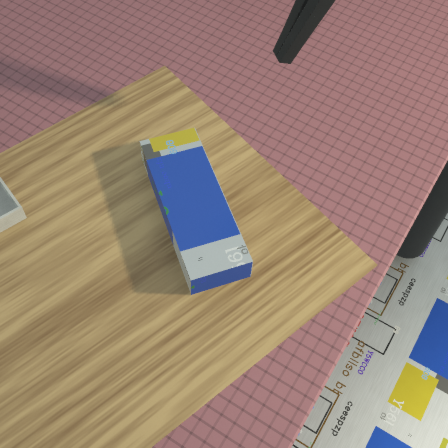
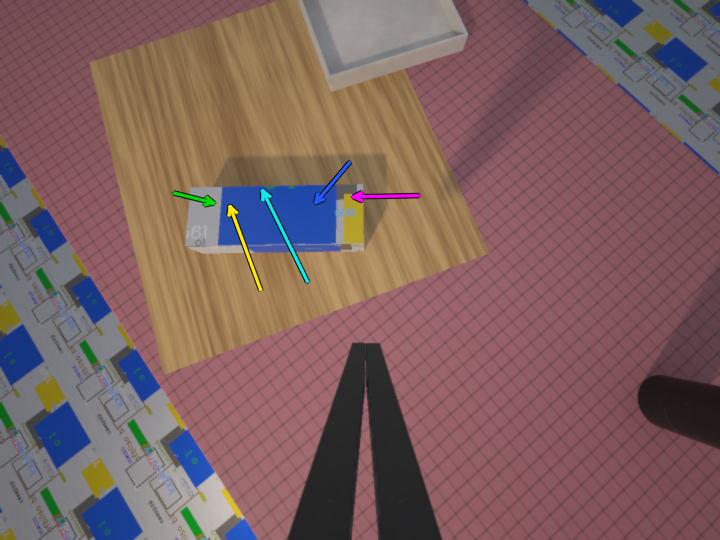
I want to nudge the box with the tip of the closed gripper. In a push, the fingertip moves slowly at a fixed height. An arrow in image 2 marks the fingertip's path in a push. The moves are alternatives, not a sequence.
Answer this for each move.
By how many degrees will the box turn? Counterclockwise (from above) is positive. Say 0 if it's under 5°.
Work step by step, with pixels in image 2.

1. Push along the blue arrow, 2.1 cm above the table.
Center of mass: (279, 220)
Path: (349, 162) to (315, 202)
Looking along the push, its line passes 1.8 cm left of the center of mass.
Pushing on the left turns it clockwise.
Answer: -14

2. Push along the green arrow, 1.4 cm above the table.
Center of mass: (279, 220)
Path: (174, 193) to (213, 202)
The line of the push goes through the center of mass.
That leaves almost no lever to turn it.
Answer: 0

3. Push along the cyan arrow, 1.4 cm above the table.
Center of mass: (279, 220)
Path: (307, 281) to (262, 191)
Looking along the push, its line passes 0.2 cm left of the center of mass.
That leaves almost no lever to turn it.
Answer: 0
